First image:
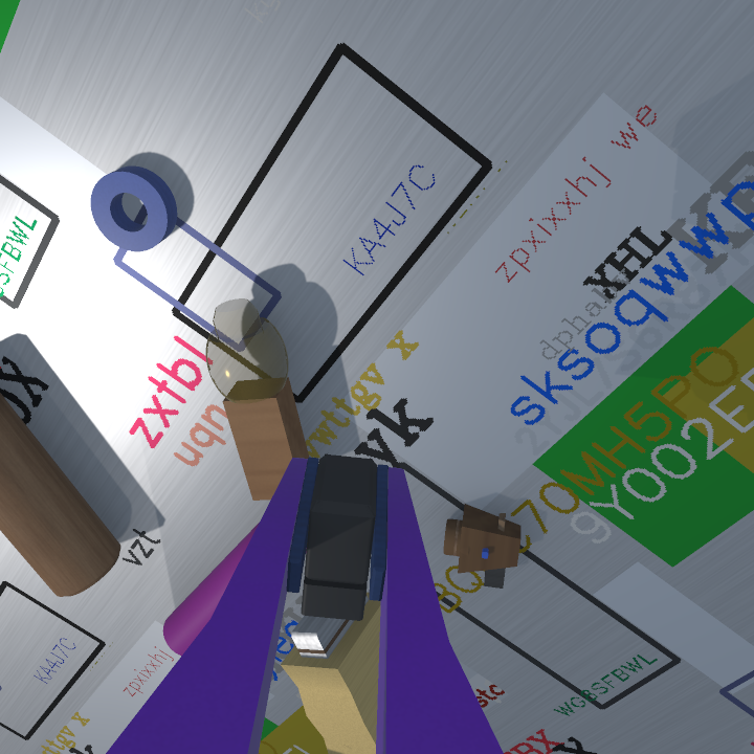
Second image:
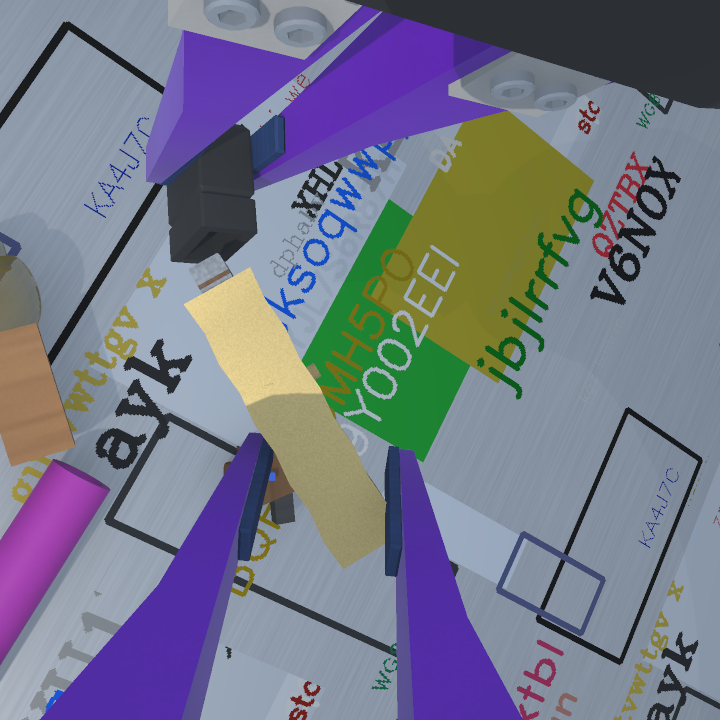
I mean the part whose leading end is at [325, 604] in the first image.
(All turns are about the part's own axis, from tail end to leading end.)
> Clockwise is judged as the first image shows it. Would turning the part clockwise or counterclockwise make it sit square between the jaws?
clockwise

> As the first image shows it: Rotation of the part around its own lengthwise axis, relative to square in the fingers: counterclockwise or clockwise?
counterclockwise

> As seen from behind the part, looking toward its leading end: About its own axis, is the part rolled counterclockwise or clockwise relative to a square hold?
clockwise
